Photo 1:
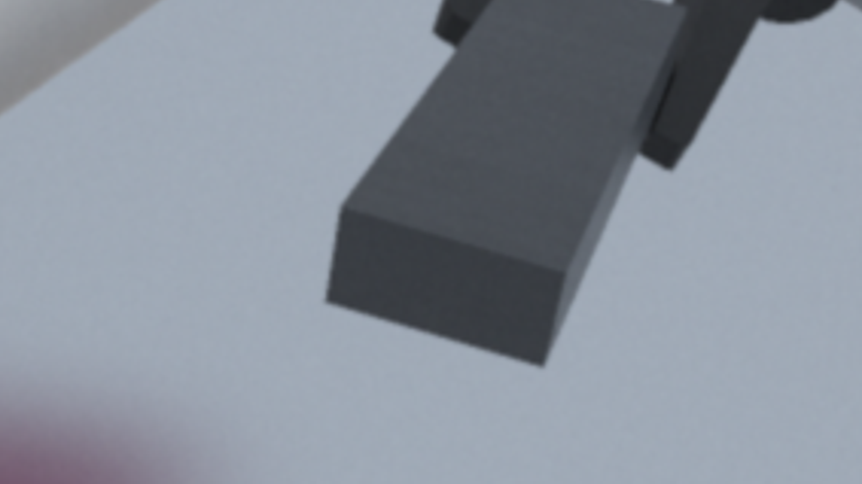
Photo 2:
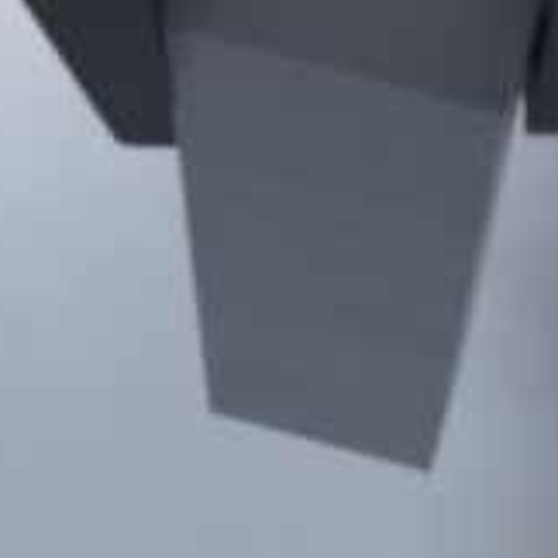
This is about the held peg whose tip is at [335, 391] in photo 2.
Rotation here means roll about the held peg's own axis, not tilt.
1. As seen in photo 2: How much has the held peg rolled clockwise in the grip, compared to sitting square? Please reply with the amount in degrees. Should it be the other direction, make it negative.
+17
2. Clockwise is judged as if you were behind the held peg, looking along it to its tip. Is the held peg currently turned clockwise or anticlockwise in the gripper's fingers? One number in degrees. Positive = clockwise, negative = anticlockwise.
+17
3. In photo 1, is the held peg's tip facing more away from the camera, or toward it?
Toward
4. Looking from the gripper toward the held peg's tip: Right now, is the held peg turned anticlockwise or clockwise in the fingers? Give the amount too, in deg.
17° clockwise
